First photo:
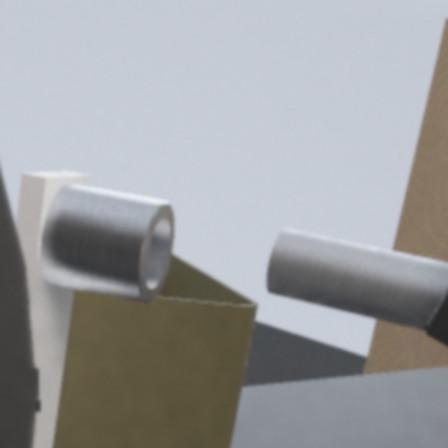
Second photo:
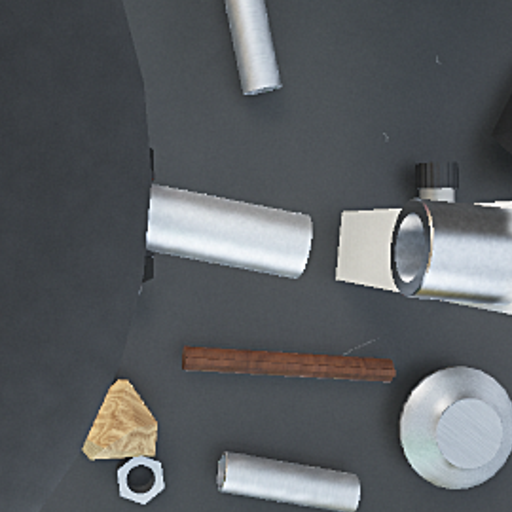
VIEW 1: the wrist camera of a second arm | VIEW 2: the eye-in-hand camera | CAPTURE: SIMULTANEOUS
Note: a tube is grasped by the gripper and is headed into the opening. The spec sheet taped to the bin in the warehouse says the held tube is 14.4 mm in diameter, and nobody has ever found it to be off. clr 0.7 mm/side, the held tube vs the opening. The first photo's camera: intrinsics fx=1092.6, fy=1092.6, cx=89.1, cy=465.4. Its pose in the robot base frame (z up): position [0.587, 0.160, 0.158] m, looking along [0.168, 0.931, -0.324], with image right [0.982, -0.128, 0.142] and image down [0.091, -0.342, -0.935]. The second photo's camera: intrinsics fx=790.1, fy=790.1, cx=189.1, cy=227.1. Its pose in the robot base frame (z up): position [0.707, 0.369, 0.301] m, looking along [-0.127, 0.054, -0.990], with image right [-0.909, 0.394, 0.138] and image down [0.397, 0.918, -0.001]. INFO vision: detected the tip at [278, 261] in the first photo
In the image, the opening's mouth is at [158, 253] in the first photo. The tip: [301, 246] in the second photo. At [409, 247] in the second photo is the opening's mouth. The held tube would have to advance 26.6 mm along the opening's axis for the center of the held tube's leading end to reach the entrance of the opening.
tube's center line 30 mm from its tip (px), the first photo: [414, 292]
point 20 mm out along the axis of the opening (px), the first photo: [243, 270]
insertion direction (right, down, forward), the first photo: [-0.92, -0.25, 0.30]
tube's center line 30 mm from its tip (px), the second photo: [170, 221]
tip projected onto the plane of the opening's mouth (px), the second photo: [414, 257]
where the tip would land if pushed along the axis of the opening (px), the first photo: [163, 238]
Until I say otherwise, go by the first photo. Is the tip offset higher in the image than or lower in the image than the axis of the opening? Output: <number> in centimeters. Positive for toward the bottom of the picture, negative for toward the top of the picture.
-0.3
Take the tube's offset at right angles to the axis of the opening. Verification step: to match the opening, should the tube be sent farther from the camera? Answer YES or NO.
NO
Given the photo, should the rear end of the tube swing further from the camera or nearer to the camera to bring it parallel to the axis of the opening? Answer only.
further
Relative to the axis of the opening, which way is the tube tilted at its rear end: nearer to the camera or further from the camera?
nearer
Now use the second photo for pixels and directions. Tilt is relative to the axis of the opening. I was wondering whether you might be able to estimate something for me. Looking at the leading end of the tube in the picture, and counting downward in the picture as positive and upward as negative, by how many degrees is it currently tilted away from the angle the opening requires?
+5.5°
